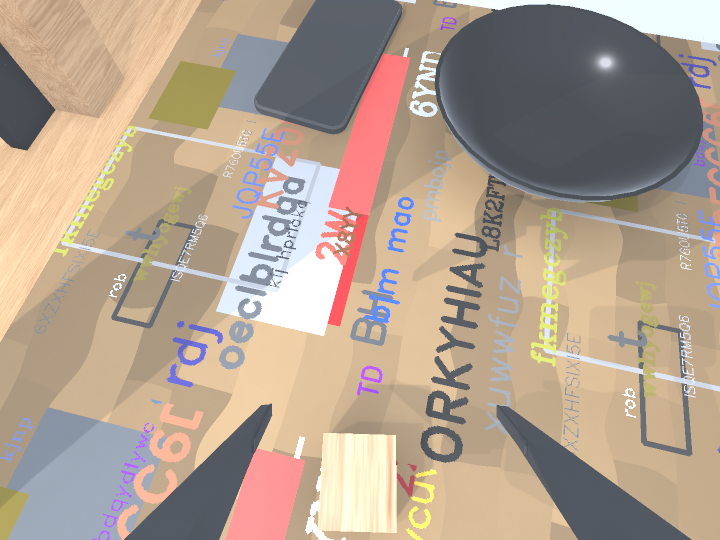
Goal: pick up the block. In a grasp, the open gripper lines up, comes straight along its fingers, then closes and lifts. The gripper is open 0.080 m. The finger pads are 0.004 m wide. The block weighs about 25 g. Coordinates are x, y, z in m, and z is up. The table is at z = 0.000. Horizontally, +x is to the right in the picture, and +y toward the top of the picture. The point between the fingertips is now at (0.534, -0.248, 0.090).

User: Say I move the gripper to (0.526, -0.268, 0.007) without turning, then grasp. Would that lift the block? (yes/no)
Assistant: yes
